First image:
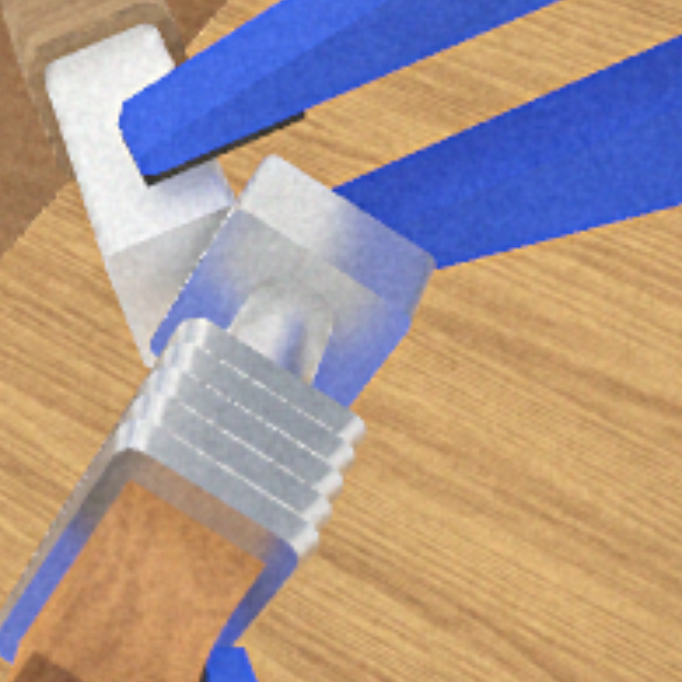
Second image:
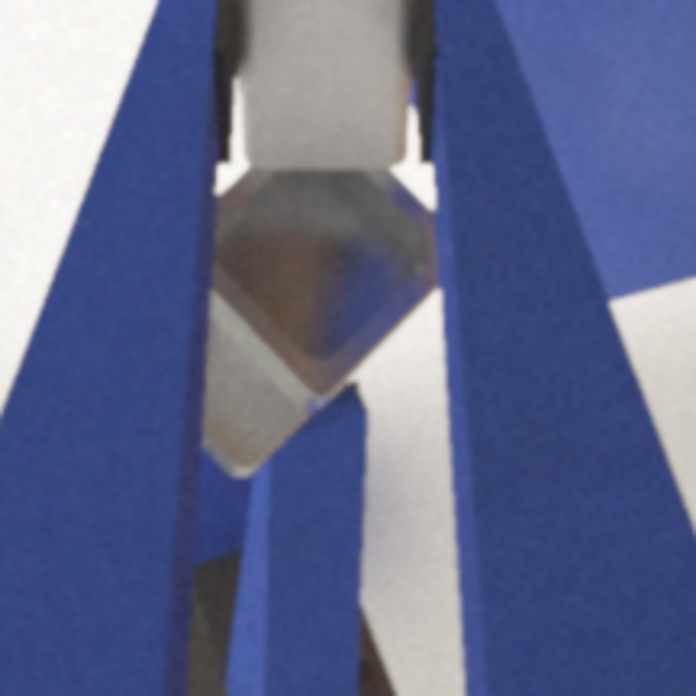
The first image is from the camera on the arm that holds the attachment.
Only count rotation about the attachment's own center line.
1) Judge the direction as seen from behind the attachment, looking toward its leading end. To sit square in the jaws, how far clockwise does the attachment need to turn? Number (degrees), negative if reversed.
-25

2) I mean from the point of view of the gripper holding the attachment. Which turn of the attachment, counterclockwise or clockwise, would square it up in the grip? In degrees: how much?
Counterclockwise, 25 degrees

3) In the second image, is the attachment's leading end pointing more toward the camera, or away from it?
Toward

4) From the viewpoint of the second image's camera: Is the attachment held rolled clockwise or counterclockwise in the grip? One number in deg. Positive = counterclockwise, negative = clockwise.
+25
